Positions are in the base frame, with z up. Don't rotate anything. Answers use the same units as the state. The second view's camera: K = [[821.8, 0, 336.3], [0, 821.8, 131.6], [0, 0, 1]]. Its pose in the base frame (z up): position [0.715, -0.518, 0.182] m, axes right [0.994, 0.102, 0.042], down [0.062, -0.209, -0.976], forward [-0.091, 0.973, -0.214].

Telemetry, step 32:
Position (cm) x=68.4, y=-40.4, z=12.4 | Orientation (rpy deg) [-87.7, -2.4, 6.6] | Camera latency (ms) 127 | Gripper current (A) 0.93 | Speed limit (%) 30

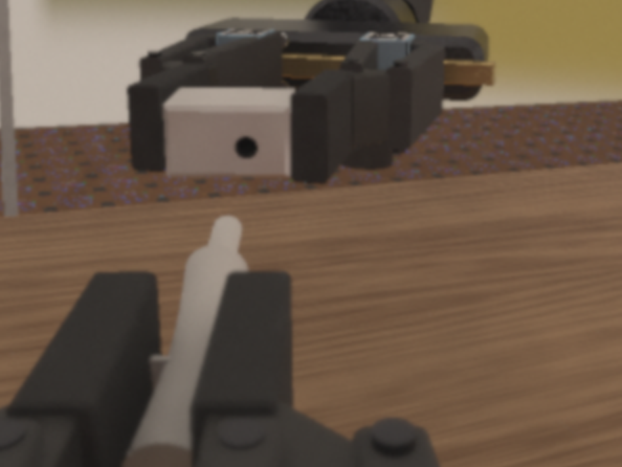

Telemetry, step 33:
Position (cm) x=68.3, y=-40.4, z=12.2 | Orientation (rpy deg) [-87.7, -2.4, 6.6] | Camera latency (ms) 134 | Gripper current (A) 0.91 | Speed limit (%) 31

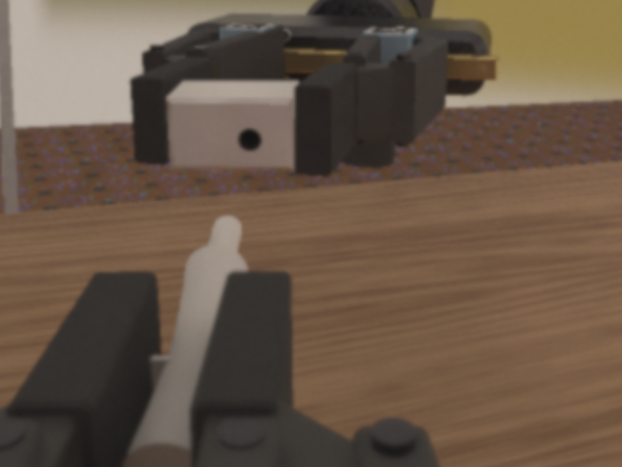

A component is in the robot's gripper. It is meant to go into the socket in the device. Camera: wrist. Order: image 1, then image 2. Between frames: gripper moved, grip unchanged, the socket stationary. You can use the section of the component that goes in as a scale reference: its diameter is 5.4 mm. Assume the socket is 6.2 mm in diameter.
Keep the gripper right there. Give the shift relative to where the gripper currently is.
x=0.0, y=0.0, z=0.0
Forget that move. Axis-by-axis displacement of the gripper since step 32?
x=-0.1, y=0.0, z=-0.2
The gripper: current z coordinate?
12.2 cm
